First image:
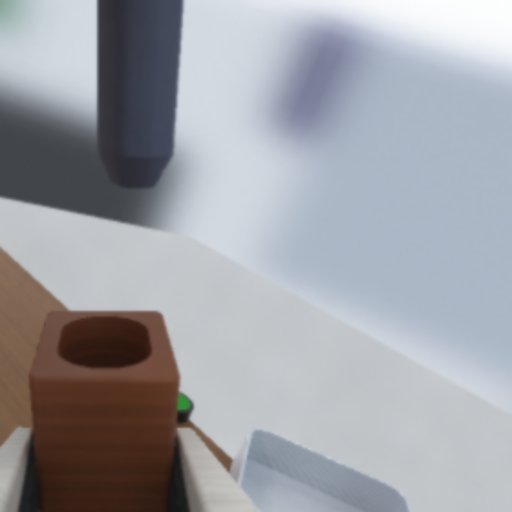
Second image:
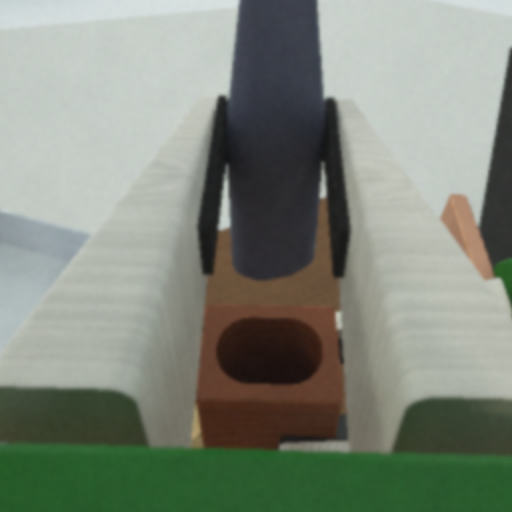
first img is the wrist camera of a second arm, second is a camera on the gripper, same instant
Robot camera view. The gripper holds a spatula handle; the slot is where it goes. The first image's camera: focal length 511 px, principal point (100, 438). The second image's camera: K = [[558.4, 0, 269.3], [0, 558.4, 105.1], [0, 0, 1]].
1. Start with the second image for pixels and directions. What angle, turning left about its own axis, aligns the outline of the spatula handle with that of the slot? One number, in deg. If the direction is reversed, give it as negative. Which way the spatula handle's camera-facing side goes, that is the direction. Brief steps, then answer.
Across its leading end, its midline runs from (249, 273) to (297, 264)
Matched to the slot, that would run from (248, 268) to (297, 269)
So it's rolled about 14° right
So: 14
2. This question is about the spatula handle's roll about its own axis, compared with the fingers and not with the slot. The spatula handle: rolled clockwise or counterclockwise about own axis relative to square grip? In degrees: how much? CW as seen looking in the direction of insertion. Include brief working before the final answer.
Across its leading end, its midline runs from (249, 273) to (297, 264)
Square in the fingers, that would run from (248, 268) to (297, 269)
So it's rolled about 14° counterclockwise
So: counterclockwise, 14°
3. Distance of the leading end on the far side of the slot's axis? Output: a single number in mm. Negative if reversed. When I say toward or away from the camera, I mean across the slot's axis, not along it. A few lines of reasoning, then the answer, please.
The second image: leading end at (273, 268), slot at (269, 349)
The first image: leading end at (132, 184), slot at (104, 339)
Let g be the gap along the axis, d the offset away from the second image's camera, and s the offset to the right in the second image
s ≈ 0.5 mm
In the second image it looks 15.0 mm out along the axis: 0.48 g + 0.88 d = 15.0
In the first image it looks 22.1 mm out along the axis: 0.93 g - 0.37 s = 22.1
Solving: g = 24.0 mm, d = 4.0 mm
So: 4.0
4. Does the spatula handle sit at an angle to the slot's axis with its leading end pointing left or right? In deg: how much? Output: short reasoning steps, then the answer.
Leading end at (273, 268)
50 mm back along its center line: (277, 59)
If it were straight, that would be at (277, 59)
The difference has a component of 0.0 px right
At about 6.78 px/mm, that's 0.0 / 6.78 = 0.0 mm
Its rear end leans asin(0.0 / 50) = 0° that way
So: 0°
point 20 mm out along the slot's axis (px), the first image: (105, 213)
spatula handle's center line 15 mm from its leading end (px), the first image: (136, 55)
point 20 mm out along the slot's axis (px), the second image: (270, 296)
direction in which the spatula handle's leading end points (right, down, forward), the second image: [-0.01, 0.79, 0.61]
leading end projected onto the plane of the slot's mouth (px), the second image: (272, 333)
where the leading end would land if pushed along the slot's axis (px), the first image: (127, 340)
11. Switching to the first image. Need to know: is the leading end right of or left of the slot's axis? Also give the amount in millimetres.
right, 3.9 mm
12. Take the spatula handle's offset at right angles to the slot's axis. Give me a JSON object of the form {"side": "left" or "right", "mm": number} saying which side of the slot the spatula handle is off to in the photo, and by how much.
{"side": "right", "mm": 3.9}
